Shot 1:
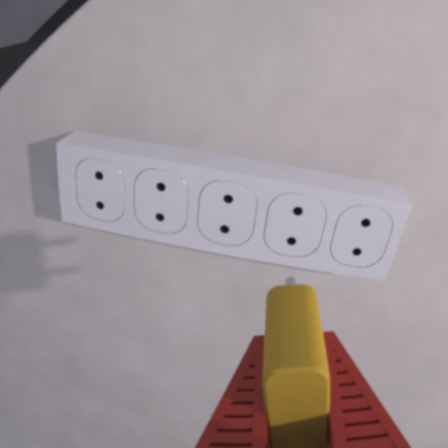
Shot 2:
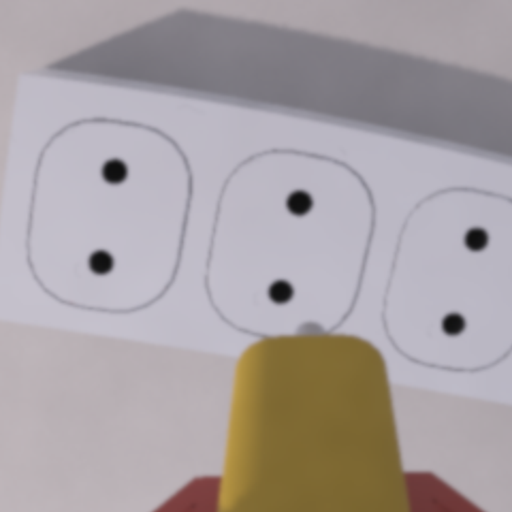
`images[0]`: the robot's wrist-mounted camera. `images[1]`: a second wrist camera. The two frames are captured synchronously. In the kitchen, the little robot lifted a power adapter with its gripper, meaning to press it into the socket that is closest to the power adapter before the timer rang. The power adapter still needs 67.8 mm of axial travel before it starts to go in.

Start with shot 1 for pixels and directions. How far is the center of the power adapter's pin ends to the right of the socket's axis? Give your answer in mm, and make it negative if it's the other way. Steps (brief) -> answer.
Tip at (291, 301), socket at (294, 226)
Gap along the axis ≈ 67.8 mm
Pushed straight in, it lands at (295, 218)
Its miss has a component of 0.8 px to the right
Scale that way ≈ 1.86 px/mm
Offset = 0.8 / 1.86 = 0.4 mm
=> 0.4
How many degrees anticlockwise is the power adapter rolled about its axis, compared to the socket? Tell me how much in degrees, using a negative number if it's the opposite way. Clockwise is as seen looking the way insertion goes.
13
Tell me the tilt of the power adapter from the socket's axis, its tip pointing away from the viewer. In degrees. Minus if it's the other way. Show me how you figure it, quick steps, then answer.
If it were straight, the power adapter would be seen about 40° from end-on
It's seen about 33° from end-on
Its tail end leans 40 - 33 = 7° toward the viewer, so its tip points away from the viewer
=> 7
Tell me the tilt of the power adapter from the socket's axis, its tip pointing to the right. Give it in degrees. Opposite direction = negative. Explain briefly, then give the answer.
Tip at (291, 301)
50 mm back along its center line: (296, 390)
If it were straight, that would be at (286, 404)
The difference has a component of 9.5 px to the right
At about 3.35 px/mm, that's 9.5 / 3.35 = 2.8 mm
Its tail end leans asin(2.8 / 50) = 3° that way, so its tip points to the left
=> -3
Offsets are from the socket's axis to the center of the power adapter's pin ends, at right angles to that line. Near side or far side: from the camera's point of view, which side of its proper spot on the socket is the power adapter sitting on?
Near side
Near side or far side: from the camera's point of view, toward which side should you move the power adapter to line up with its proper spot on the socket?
Far side
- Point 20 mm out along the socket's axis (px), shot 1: (293, 246)
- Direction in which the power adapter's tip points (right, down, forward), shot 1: [0.02, -0.31, 0.95]
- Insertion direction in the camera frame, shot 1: [0.07, -0.43, 0.90]
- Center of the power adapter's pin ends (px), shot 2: (311, 396)
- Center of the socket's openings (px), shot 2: (290, 248)
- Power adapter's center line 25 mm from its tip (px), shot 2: (313, 505)
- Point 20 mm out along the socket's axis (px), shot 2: (296, 273)
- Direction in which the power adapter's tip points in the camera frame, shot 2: [-0.02, -0.57, 0.82]
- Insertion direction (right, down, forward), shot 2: [-0.08, -0.45, 0.89]
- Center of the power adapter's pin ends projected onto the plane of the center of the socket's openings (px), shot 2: (286, 270)
